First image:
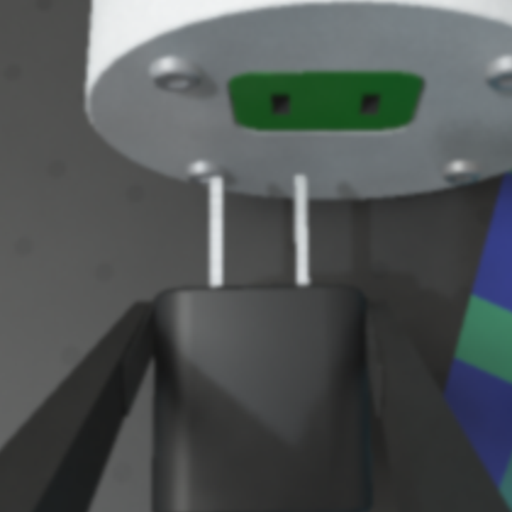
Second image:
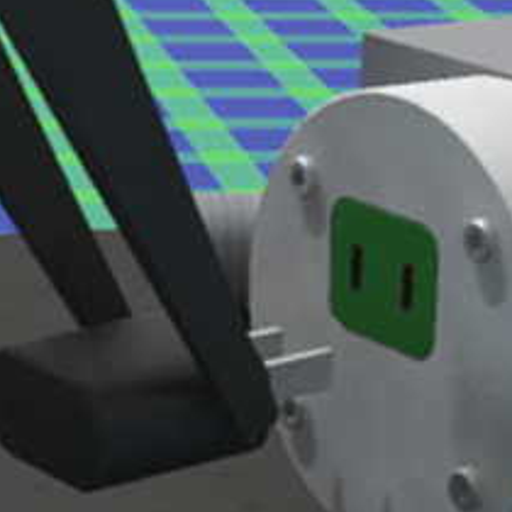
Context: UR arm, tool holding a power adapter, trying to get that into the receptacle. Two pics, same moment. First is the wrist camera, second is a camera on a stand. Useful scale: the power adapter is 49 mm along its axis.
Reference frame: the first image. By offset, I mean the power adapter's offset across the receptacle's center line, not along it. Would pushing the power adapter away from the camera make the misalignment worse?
Yes
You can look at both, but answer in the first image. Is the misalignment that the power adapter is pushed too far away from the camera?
Yes
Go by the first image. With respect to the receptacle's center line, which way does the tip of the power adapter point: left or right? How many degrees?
left, 1 deg
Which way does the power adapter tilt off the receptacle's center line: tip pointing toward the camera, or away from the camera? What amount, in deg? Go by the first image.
toward, 2 deg
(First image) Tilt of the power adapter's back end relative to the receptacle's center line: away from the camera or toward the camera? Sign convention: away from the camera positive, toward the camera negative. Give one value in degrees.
2
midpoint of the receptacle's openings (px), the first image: (325, 104)
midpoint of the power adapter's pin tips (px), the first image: (259, 180)
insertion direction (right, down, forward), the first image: [0.00, -0.95, 0.30]
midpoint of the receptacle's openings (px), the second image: (381, 278)
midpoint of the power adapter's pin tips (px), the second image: (306, 357)
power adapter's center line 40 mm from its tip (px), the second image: (92, 407)
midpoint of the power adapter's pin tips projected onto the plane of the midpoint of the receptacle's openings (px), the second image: (338, 351)
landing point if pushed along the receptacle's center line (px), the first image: (259, 141)
